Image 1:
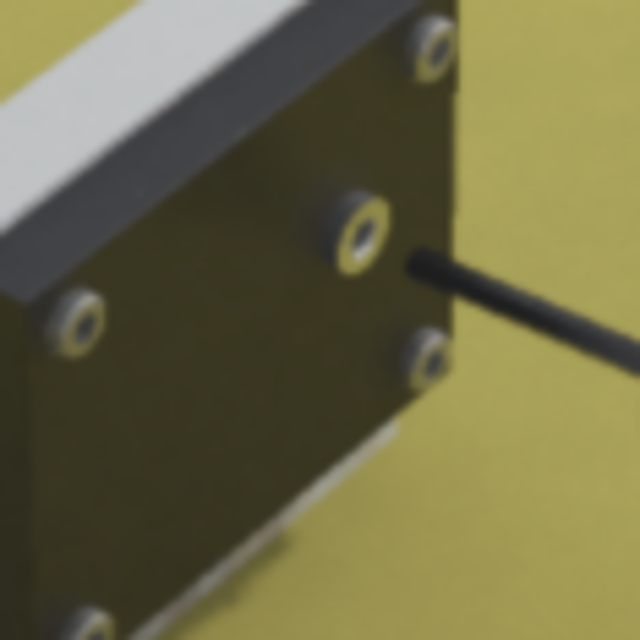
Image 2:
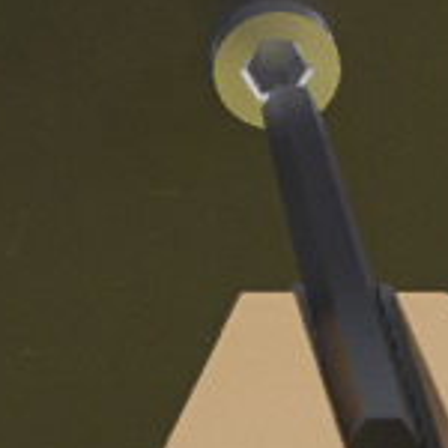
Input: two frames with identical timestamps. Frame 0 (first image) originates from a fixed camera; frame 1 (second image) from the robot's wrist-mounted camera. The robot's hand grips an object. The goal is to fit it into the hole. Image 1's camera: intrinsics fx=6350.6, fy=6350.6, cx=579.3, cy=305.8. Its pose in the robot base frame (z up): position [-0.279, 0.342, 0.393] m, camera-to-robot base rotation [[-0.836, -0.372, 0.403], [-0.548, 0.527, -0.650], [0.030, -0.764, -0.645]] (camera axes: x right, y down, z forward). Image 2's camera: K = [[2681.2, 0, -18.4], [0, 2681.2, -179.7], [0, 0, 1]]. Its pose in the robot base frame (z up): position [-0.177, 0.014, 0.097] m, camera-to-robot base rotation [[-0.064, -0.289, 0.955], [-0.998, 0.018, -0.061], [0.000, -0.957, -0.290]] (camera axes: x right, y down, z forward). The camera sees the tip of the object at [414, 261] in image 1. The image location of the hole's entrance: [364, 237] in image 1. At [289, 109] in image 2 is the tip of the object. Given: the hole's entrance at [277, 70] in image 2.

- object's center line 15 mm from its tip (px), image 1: [548, 320]
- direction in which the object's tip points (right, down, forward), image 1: [-0.78, -0.34, 0.53]
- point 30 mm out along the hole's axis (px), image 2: [346, 320]
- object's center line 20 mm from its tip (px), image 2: [324, 234]
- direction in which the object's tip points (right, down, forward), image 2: [0.03, -0.19, 0.98]
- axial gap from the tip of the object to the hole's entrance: 5.5 mm
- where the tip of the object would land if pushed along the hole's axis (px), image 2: [279, 70]
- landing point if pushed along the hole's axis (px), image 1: [364, 236]

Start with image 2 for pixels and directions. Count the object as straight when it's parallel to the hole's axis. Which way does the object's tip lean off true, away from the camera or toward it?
Away

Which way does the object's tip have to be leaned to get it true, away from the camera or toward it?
Toward

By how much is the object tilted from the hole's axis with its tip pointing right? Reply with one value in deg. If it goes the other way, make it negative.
0

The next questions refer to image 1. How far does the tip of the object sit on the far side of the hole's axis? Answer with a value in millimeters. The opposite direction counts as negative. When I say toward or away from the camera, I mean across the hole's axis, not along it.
+0.1

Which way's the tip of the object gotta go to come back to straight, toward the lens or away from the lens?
Toward
